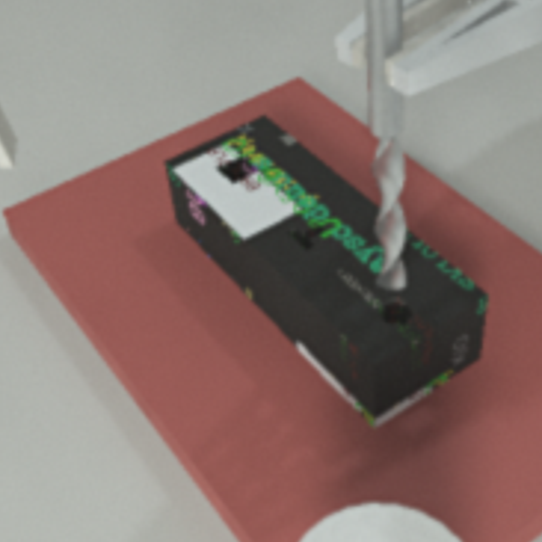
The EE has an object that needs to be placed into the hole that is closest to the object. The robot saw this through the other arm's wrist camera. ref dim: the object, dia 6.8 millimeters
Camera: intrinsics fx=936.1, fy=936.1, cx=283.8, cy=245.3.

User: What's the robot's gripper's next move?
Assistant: Move the object 1 mm right and 2 mm toward the camera. Then guide it straight in.
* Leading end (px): [391, 283]
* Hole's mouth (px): [396, 311]
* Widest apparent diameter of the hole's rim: 30 px
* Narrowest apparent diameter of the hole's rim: 22 px
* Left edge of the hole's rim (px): [380, 310]
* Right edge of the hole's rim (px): [411, 311]
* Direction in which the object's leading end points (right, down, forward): [0.10, 0.71, 0.70]
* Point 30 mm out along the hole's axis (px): [398, 215]
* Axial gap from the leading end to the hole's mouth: 7 mm
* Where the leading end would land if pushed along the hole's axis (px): [390, 303]
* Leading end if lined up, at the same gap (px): [396, 291]
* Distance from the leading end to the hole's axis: 3 mm
